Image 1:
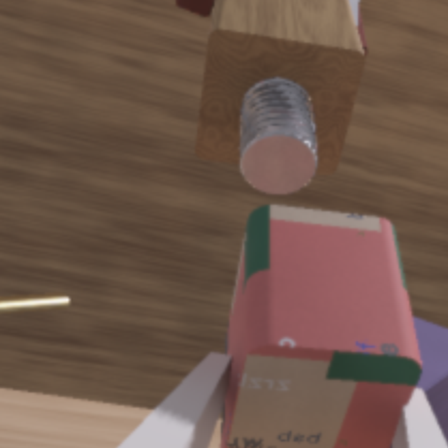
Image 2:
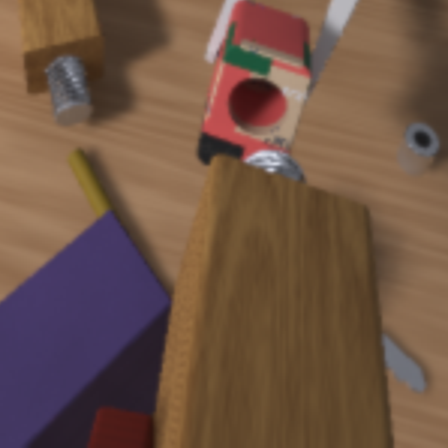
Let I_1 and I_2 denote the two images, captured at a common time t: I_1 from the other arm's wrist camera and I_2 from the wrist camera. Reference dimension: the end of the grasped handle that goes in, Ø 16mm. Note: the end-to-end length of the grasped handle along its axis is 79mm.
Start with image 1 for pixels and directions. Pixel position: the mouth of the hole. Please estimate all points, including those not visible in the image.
(307, 274)
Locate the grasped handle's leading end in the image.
(278, 165)
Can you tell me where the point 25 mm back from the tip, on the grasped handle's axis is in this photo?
(277, 99)
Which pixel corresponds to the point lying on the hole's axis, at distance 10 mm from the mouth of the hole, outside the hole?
(304, 236)
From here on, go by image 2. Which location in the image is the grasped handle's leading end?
(273, 180)
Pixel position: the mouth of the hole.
(257, 106)
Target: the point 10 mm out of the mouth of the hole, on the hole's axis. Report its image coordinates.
(255, 128)
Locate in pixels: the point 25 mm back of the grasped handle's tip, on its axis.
(270, 264)
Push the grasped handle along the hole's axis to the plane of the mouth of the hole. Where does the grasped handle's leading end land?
(275, 108)
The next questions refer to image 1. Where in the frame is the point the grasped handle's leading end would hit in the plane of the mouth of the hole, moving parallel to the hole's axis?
(281, 266)
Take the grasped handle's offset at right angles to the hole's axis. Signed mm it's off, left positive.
4 mm
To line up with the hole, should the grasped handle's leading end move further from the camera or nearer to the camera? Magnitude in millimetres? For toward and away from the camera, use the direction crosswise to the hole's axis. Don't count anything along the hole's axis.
2 mm further
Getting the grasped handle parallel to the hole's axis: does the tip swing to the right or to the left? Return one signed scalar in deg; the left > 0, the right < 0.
0
